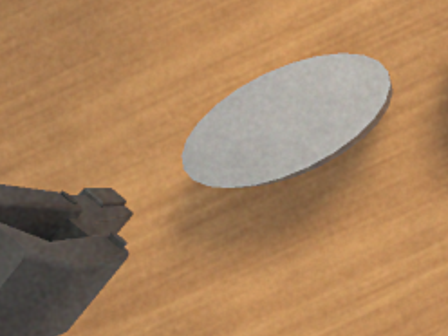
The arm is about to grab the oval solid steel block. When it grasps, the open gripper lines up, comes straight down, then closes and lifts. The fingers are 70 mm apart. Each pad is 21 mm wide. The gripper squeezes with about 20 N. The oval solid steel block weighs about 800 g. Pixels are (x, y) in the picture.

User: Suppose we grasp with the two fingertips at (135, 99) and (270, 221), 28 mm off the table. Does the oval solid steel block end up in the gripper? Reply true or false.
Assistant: false
